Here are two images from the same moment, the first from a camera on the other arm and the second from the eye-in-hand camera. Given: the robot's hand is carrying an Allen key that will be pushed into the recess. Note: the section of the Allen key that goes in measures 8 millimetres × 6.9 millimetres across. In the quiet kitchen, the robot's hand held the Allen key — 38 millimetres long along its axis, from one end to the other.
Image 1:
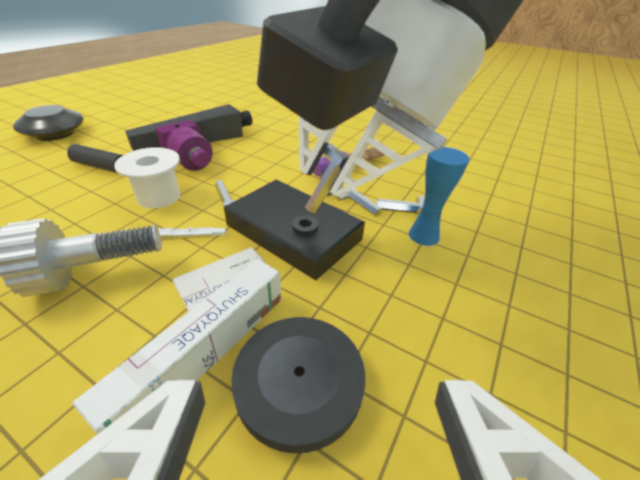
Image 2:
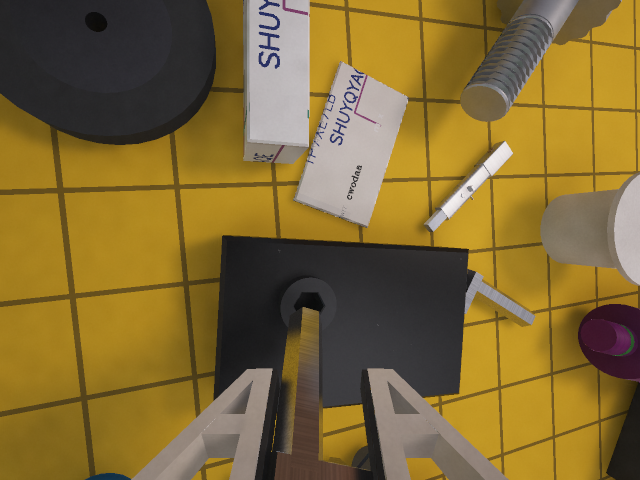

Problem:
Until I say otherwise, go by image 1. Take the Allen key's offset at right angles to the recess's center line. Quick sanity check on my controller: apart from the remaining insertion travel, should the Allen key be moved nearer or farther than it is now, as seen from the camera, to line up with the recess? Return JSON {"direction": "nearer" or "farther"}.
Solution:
{"direction": "farther"}
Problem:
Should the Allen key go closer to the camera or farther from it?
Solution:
Farther
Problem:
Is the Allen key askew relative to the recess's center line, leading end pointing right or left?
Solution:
Left
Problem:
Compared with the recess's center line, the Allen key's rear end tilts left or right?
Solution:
Right
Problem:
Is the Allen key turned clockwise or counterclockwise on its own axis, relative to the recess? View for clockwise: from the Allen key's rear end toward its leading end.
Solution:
Clockwise
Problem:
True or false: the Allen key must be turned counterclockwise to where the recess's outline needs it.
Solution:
True
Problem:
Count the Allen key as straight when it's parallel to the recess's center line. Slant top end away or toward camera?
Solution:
toward
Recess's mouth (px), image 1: (305, 222)
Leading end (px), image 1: (310, 210)
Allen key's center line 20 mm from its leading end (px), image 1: (327, 181)
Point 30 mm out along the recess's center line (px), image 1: (305, 179)
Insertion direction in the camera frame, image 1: [-0.04, 0.76, 0.64]
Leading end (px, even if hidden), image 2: (306, 318)
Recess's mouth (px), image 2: (309, 306)
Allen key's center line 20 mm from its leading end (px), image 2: (301, 395)
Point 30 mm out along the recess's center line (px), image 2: (350, 346)
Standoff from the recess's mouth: 10.7 mm
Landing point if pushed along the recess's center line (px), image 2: (296, 307)
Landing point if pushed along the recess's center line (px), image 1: (310, 225)
